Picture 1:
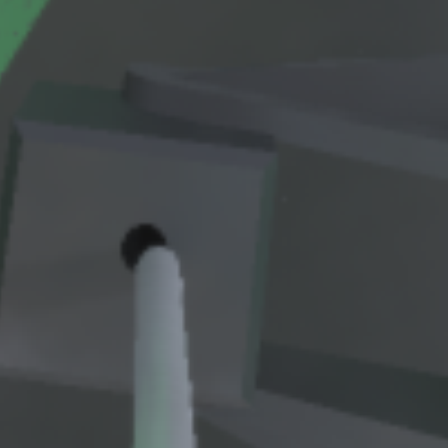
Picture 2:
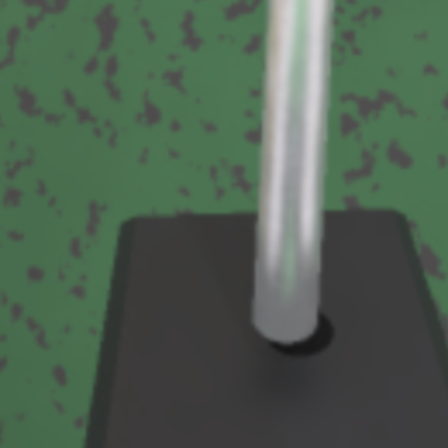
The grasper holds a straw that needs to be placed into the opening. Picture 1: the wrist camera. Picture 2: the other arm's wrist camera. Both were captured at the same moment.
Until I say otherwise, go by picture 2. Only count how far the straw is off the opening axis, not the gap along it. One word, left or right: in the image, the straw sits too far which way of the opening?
left
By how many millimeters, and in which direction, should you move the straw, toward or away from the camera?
2.6 mm away from the camera
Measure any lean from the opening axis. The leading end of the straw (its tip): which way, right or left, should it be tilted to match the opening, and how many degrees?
Right, 2°
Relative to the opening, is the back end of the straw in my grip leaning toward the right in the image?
Yes
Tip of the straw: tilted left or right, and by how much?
Left by 2°
